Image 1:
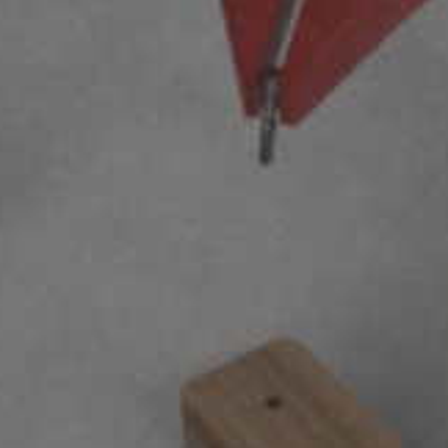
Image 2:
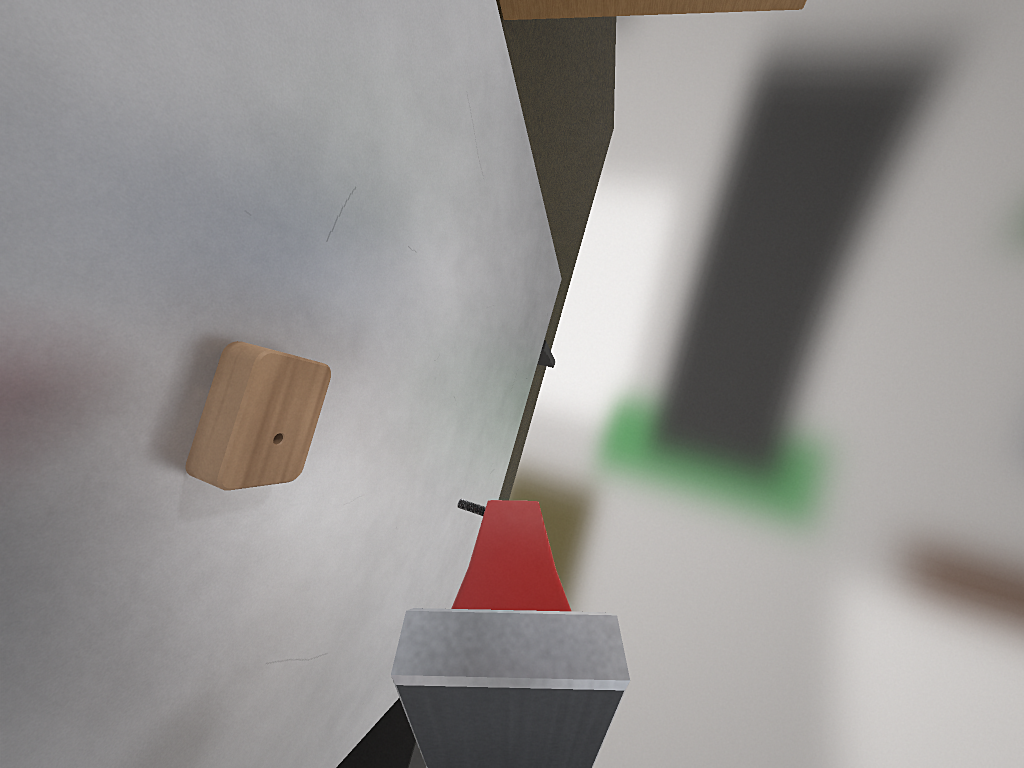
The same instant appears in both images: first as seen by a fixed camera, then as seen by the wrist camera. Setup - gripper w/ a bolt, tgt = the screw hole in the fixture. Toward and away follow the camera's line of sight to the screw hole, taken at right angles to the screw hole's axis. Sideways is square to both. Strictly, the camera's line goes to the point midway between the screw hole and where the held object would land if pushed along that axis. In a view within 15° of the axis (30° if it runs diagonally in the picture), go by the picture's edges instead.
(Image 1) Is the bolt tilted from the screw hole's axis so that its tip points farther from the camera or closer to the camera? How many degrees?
0 degrees
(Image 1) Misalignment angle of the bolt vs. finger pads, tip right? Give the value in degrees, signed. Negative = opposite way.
-2
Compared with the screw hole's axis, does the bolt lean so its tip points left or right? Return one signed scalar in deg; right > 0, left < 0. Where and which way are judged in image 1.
-4
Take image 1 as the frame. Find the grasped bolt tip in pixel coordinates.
[265, 161]
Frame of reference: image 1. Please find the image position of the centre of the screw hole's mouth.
[271, 401]
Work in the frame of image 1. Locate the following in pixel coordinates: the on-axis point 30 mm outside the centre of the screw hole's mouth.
[271, 310]
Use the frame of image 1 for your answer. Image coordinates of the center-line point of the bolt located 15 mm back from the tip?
[270, 100]
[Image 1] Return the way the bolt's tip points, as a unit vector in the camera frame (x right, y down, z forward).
[-0.11, 0.69, 0.71]
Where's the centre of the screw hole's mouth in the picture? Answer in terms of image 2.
[279, 439]
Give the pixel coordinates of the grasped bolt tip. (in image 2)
[459, 503]
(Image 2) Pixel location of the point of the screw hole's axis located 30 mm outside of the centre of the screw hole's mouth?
[346, 463]
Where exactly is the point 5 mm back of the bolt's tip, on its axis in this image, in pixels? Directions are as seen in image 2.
[473, 508]
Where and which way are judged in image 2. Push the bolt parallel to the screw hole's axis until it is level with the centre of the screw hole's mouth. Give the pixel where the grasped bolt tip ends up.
[282, 439]
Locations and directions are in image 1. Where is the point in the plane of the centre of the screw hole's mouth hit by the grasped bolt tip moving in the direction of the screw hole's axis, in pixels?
[265, 403]
